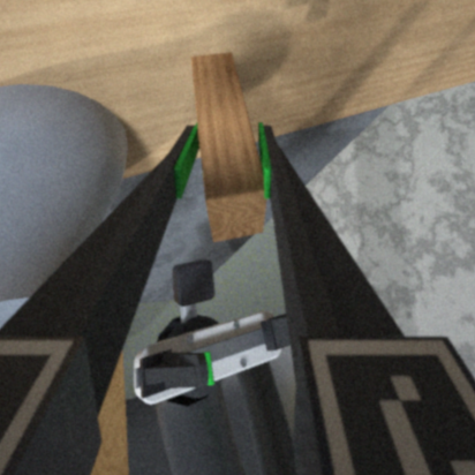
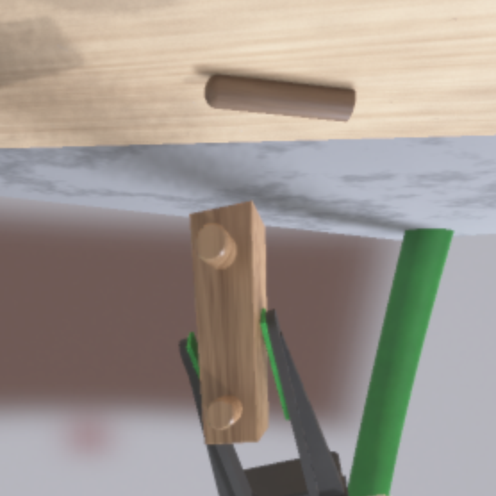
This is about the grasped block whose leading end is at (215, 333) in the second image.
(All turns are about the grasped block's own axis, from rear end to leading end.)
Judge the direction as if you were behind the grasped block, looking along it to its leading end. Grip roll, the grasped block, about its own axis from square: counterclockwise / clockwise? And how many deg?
counterclockwise, 11°
